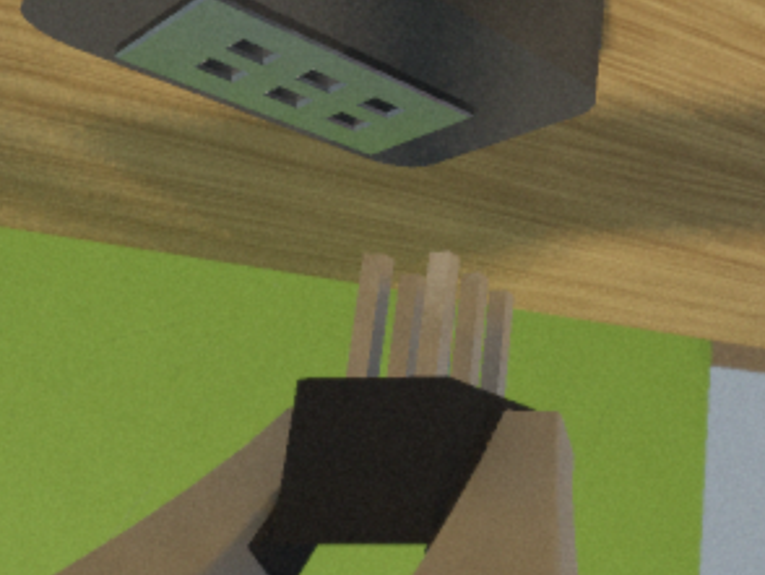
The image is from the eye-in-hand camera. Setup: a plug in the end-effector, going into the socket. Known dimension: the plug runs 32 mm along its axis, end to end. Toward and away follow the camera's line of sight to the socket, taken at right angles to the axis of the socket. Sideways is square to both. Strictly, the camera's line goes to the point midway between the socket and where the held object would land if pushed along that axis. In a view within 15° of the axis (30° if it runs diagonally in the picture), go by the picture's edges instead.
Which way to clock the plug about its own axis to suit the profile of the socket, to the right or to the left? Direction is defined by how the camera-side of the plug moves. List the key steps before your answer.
Across its leading end, its midline runs from [404, 277] to [484, 275]
Matched to the socket, that would run from [419, 282] to [470, 269]
So it's rolled about 29° to the right
Final answer: left
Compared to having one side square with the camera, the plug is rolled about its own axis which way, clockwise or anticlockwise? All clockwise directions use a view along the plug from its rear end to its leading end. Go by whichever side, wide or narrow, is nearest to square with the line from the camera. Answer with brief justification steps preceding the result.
Across its leading end, its midline runs from [404, 277] to [484, 275]
Square to the camera, that would run from [399, 271] to [488, 281]
So it's rolled about 28° anticlockwise
Final answer: anticlockwise
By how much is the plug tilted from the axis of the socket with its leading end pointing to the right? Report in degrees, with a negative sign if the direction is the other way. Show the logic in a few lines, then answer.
Leading end at [444, 276]
30 mm back along its center line: [416, 522]
If it were straight, that would be at [411, 522]
The difference has a component of 4.0 px to the right
At about 9.29 px/mm, that's 4.0 / 9.29 = 0.4 mm
Its rear end leans asin(0.4 / 30) = 1° that way, so its leading end points to the left
Final answer: -1
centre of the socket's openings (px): [304, 89]
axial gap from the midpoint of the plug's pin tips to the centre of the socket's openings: 23.3 mm
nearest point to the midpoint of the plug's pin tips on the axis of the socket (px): [272, 263]
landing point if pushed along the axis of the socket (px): [467, 107]
